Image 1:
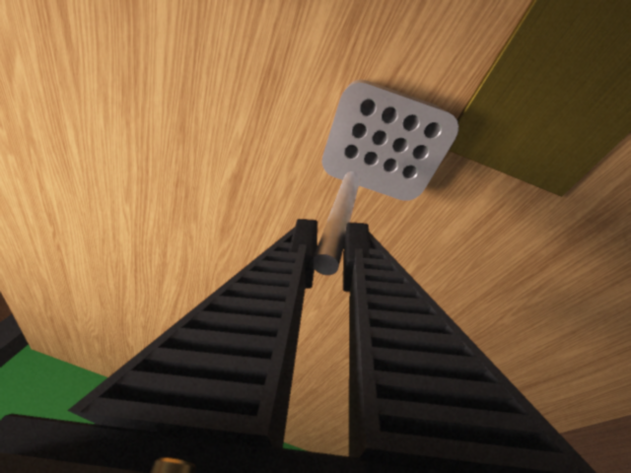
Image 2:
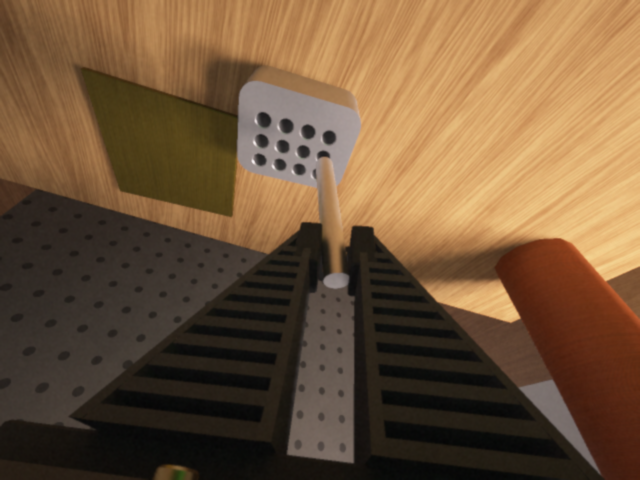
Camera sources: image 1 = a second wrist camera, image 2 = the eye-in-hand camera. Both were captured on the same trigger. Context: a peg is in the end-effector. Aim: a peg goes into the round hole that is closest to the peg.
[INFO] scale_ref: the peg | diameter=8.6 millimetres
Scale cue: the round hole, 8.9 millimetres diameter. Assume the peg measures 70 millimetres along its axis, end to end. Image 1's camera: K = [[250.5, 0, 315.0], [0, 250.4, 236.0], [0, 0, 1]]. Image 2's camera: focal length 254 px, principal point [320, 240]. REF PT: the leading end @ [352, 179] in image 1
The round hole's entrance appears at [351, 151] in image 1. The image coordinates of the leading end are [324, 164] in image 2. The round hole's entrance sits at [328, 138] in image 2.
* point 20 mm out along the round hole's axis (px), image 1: [349, 161]
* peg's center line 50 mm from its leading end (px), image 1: [336, 229]
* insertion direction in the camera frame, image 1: [0.17, -0.56, 0.81]
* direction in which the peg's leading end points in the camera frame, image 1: [0.23, -0.56, 0.80]
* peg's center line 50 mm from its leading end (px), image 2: [331, 235]
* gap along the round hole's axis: 37.3 mm
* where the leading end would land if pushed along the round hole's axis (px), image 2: [324, 132]
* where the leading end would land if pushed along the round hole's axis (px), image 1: [354, 157]
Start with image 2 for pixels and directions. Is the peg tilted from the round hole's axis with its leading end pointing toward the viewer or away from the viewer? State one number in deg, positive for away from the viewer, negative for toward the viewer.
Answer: 0
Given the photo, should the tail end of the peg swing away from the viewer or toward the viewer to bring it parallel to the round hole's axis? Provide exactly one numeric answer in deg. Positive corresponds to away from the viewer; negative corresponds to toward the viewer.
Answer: 0
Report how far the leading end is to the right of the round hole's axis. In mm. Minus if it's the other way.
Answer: -2.5
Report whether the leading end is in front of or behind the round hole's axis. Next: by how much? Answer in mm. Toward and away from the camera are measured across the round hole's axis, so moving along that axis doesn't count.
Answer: in front, 3.6 mm
